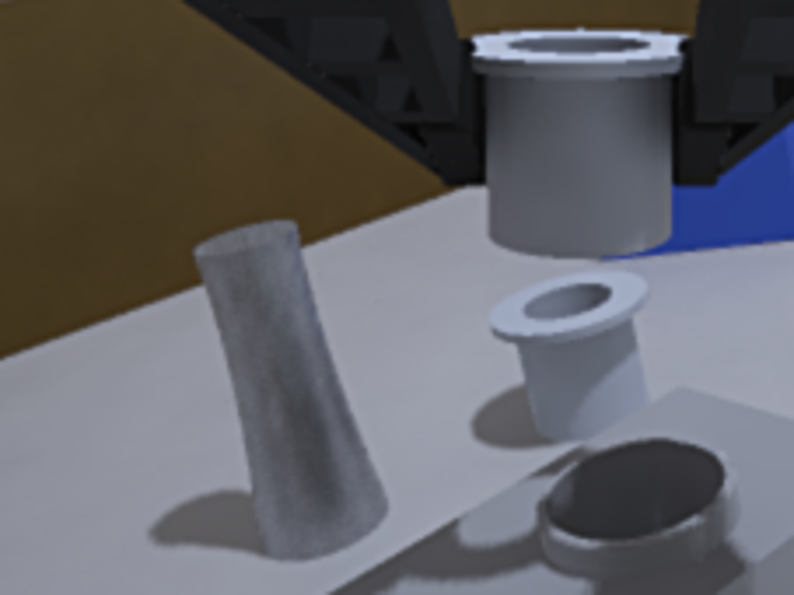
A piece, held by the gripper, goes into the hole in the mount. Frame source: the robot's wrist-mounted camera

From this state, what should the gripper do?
Swing the piece's tail end 12° left, pivoting on its bottom. Shift the piece 1.8 mm toward the camera. Then push it straight in.
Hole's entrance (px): x=634, y=487
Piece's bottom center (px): x=579, y=231
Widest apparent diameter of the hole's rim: 183 px
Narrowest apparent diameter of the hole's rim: 93 px
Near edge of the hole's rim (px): x=645, y=536
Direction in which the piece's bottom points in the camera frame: [0.00, 0.98, 0.19]
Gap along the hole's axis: 37.0 mm
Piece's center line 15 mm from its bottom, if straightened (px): x=555, y=122
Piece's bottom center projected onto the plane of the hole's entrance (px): x=634, y=480
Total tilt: 12°
